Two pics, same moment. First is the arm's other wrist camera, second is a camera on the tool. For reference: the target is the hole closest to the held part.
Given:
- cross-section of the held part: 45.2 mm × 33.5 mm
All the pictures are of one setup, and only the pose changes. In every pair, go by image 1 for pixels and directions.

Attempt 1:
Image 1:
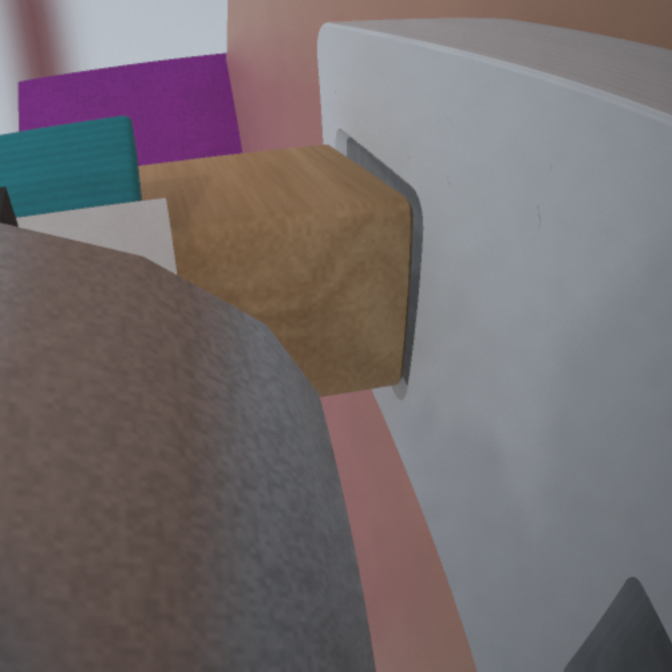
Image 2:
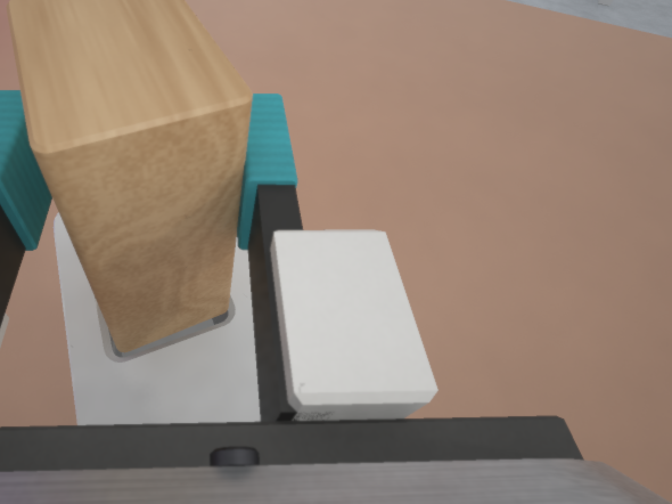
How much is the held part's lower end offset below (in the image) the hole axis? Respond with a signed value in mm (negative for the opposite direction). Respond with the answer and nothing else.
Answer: 0.0

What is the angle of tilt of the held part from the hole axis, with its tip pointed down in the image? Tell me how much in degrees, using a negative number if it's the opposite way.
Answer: -1

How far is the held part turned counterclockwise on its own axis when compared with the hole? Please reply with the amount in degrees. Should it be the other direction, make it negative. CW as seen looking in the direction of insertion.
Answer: 2

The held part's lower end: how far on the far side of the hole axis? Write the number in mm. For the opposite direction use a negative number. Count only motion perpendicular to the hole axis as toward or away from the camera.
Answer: 0.0
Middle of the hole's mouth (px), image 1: (370, 250)

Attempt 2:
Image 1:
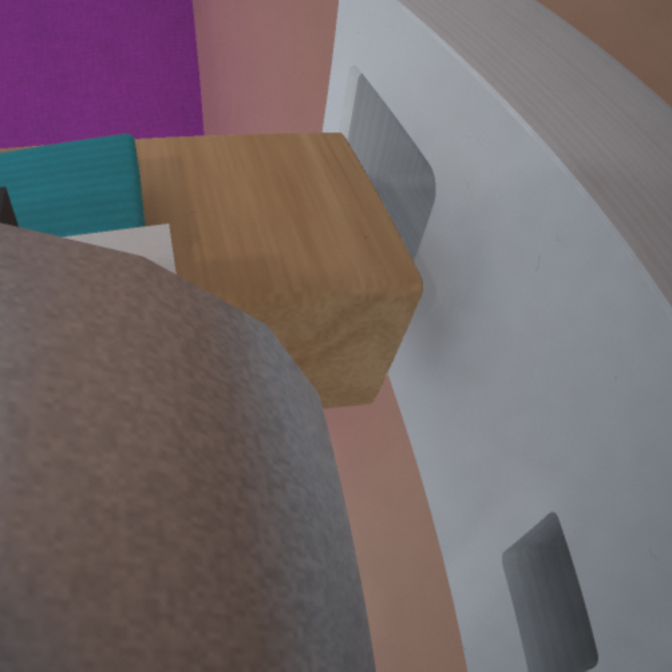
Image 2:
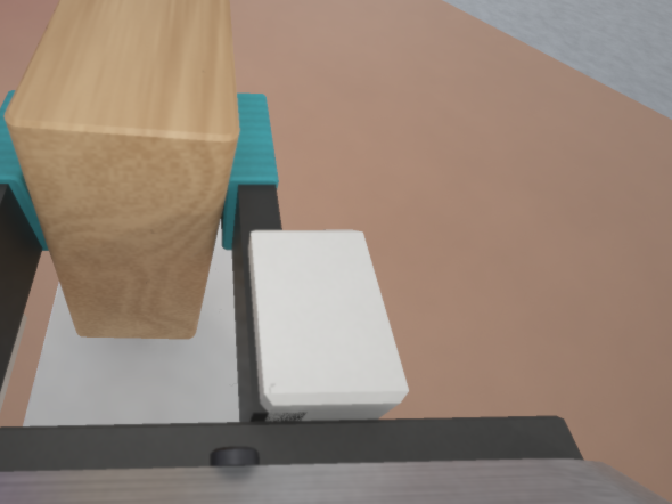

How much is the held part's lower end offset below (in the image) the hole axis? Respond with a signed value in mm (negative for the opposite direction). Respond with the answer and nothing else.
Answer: 16.3

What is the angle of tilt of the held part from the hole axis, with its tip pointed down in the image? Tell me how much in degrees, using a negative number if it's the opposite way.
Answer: 0

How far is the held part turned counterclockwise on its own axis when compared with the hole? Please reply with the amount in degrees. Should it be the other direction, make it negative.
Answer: 0

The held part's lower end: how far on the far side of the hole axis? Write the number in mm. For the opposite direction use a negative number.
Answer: -17.5
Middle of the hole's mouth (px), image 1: (373, 184)

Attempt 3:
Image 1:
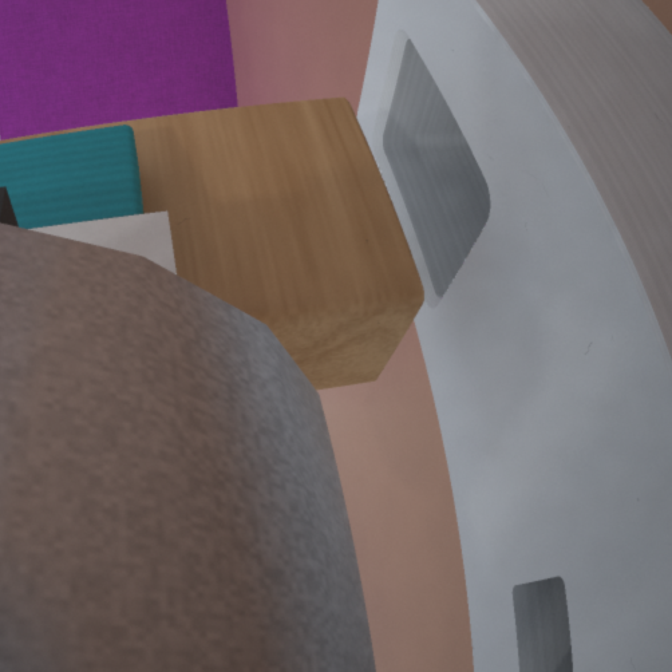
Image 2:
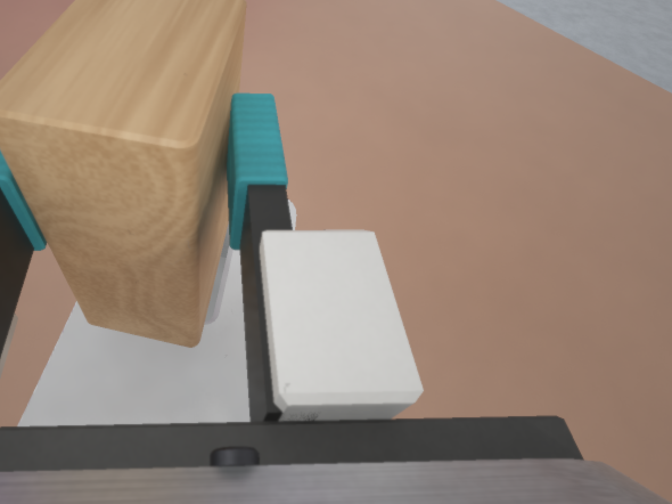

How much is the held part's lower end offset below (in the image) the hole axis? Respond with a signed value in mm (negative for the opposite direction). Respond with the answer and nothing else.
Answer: 13.4

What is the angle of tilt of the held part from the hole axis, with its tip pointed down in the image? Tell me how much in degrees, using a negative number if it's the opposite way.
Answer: -1

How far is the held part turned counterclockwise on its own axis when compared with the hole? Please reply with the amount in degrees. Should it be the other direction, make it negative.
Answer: 0

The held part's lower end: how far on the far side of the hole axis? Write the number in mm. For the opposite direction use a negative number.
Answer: -9.8
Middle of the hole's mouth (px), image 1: (420, 166)

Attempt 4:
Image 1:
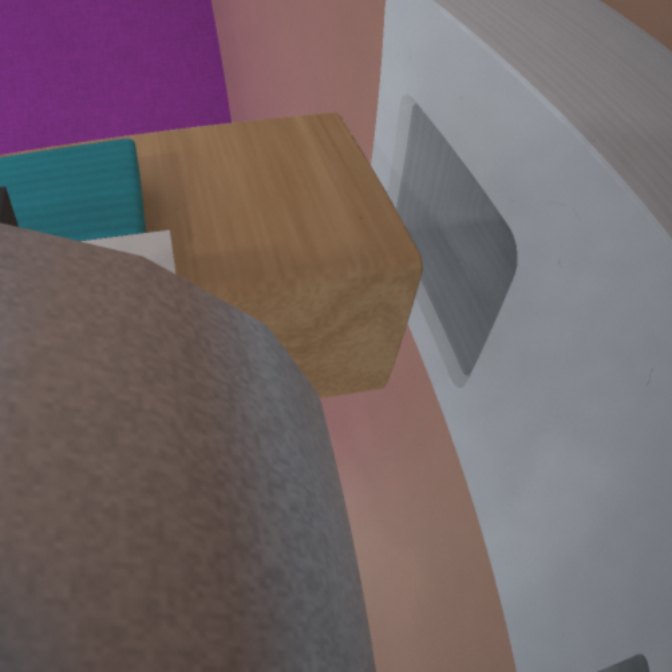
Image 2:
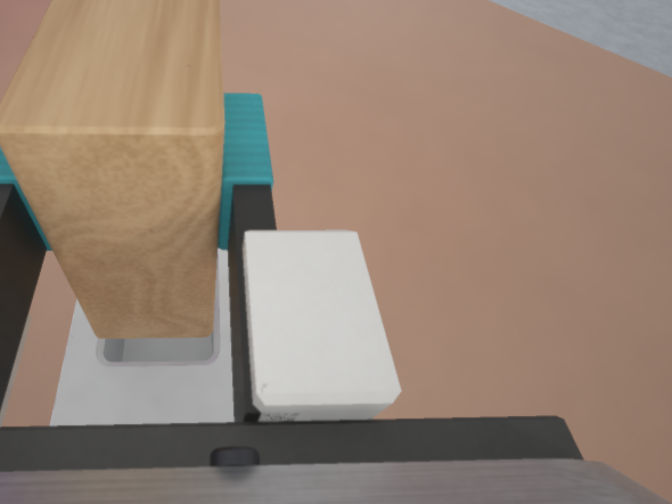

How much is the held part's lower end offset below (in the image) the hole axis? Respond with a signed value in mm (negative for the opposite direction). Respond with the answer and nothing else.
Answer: 0.0

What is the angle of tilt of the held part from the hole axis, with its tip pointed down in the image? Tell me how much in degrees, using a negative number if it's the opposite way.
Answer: 0

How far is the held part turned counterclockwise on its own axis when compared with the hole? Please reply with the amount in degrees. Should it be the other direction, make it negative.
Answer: 0

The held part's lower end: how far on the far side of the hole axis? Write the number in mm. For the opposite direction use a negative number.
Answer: 0.0
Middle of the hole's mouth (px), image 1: (436, 235)

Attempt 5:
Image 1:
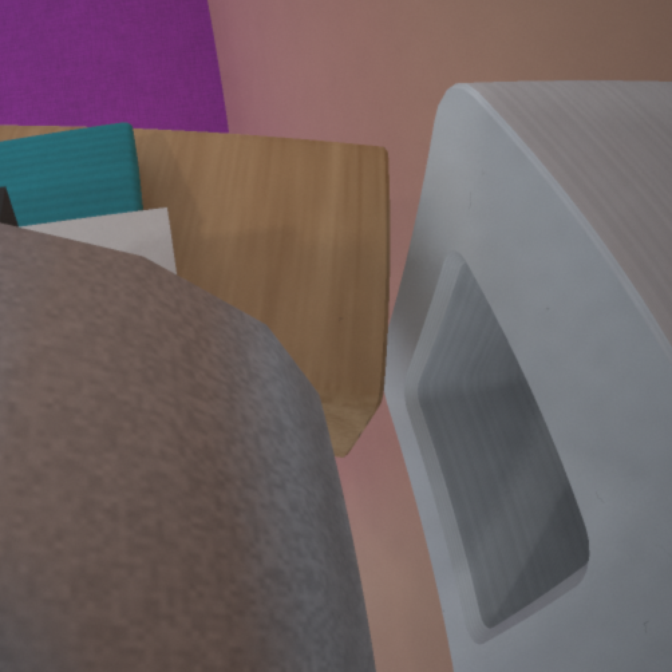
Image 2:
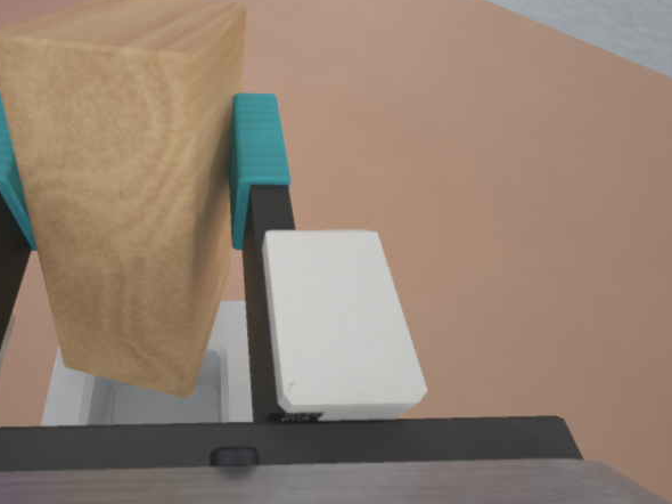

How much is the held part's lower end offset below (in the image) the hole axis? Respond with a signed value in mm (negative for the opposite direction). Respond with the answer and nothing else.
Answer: -25.4

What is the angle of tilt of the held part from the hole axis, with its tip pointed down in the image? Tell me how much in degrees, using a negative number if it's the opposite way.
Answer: 15

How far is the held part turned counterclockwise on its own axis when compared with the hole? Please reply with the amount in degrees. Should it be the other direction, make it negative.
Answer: -15

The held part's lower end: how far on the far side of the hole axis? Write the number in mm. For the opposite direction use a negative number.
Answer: 17.1
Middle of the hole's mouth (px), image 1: (475, 455)

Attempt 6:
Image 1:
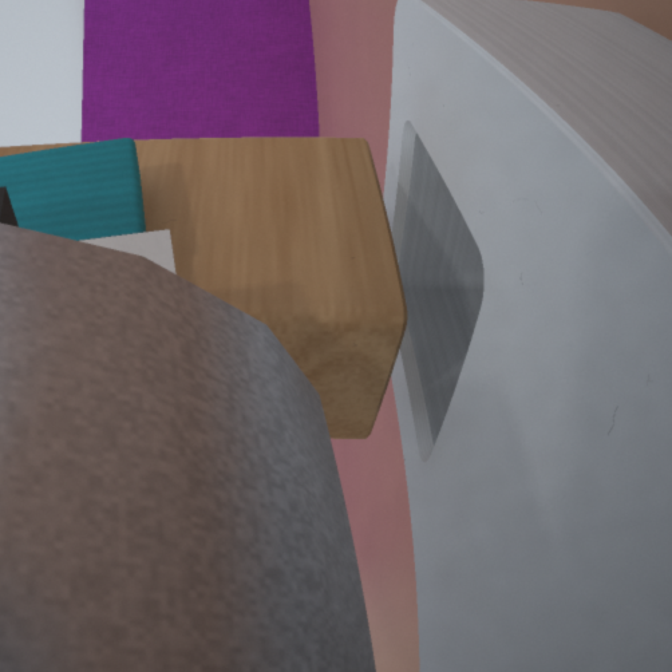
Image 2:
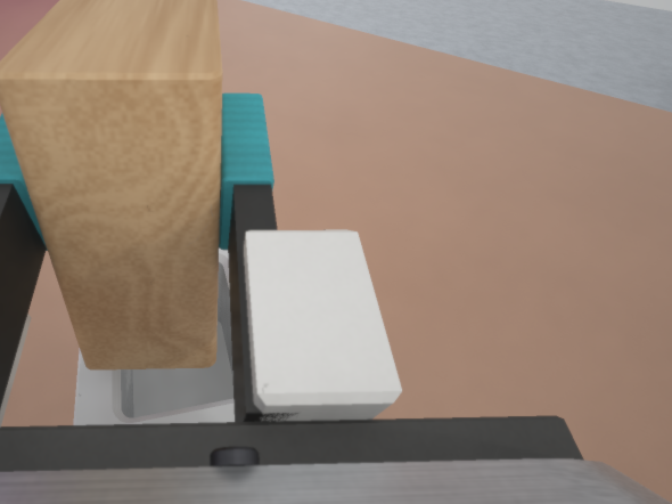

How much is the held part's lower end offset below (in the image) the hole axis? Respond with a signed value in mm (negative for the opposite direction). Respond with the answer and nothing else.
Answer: 1.0

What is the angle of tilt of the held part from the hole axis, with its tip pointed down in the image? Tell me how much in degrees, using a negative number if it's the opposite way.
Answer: 0

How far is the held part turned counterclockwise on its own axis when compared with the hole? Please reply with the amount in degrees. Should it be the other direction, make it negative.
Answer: -9

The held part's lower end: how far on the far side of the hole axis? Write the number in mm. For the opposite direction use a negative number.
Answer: 7.7
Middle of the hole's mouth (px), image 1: (422, 278)
